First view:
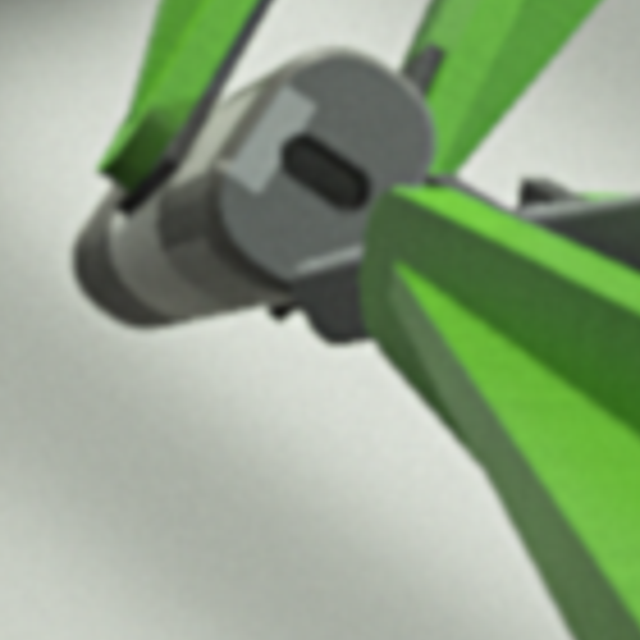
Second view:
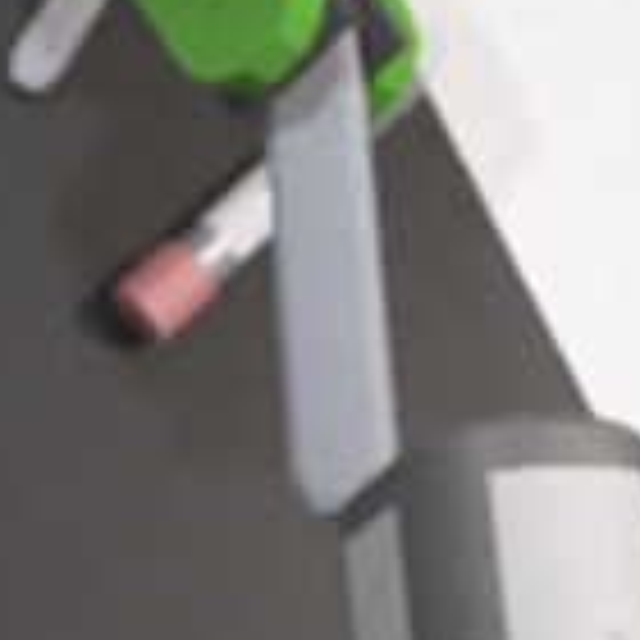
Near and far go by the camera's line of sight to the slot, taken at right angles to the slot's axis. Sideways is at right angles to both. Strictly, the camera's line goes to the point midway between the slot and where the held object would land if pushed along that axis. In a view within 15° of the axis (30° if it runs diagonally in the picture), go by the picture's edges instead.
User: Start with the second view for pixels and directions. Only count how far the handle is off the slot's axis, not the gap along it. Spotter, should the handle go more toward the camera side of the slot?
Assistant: Yes
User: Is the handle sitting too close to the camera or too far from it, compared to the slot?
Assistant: Too far
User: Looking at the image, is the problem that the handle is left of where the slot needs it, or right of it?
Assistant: It's left of it.
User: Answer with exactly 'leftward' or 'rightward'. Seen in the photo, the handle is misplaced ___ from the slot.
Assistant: leftward
